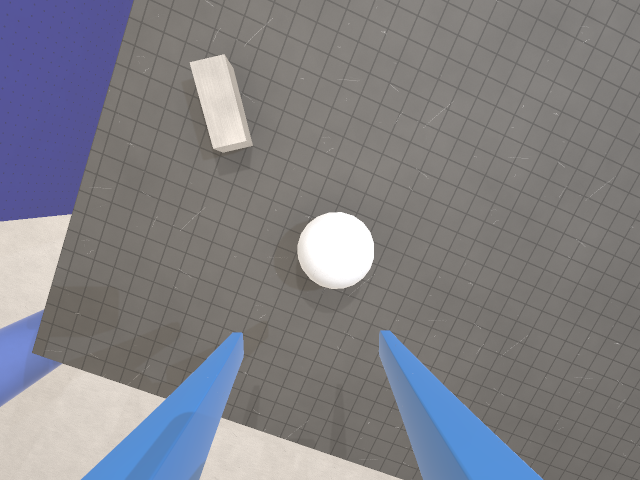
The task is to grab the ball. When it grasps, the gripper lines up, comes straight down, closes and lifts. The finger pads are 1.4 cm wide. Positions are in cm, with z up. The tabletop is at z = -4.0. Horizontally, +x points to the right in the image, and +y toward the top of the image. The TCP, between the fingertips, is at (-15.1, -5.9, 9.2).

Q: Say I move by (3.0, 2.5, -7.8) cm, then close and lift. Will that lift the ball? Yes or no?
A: No

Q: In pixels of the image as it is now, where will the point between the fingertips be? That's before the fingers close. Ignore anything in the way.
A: (351, 259)
